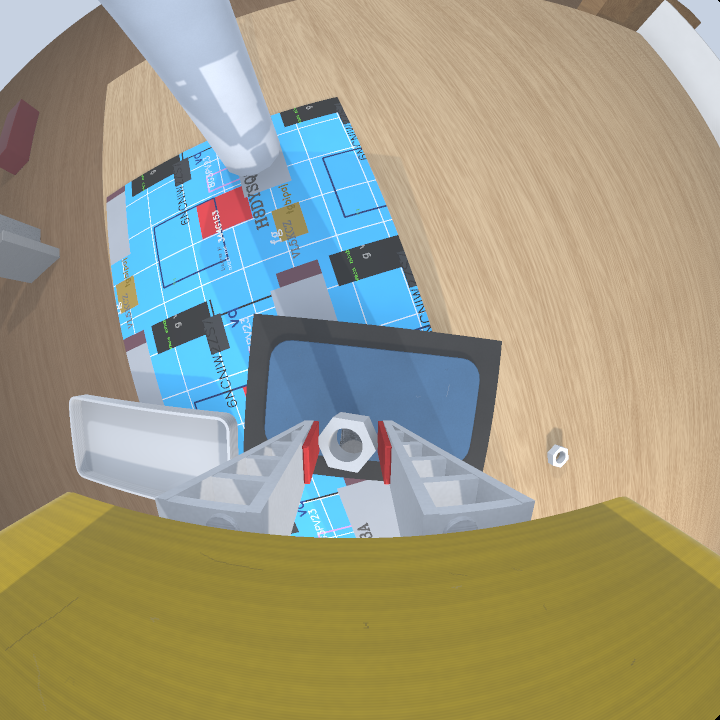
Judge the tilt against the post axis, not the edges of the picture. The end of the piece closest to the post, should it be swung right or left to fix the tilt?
It should be swung left.

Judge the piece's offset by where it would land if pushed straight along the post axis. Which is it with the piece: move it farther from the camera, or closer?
Move it farther from the camera, 7.5 mm.

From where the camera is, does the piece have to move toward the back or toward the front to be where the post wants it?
back

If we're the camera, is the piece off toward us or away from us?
toward us
